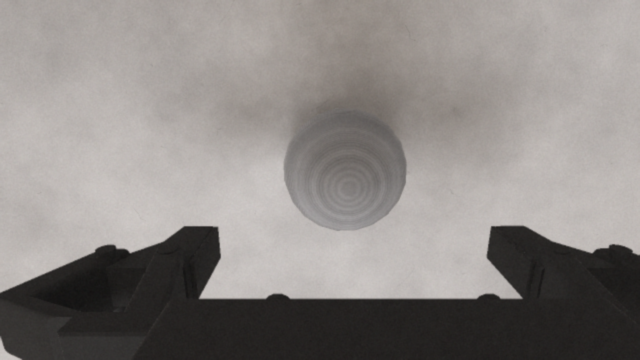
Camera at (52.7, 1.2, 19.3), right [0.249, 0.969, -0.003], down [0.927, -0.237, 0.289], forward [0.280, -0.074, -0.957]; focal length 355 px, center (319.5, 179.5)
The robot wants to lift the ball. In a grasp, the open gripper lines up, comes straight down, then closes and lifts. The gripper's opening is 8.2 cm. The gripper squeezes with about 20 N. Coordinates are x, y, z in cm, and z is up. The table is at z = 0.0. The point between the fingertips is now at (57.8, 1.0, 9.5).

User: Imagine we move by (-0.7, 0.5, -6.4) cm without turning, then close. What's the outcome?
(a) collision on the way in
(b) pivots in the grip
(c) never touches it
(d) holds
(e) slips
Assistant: d

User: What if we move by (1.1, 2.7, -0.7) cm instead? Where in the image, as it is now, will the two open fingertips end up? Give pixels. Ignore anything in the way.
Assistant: (314, 242) and (565, 242)

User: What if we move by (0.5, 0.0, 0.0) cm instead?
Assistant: (225, 257) and (490, 257)

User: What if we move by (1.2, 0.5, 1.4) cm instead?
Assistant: (236, 300) and (533, 300)

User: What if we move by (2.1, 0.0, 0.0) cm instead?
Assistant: (242, 299) and (496, 299)

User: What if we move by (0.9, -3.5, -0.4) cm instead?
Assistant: (131, 283) and (380, 283)

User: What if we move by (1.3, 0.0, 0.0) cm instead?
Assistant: (232, 276) and (492, 276)

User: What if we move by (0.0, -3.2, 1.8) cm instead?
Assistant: (86, 300) and (397, 300)

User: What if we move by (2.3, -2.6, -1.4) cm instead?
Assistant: (184, 295) and (407, 295)
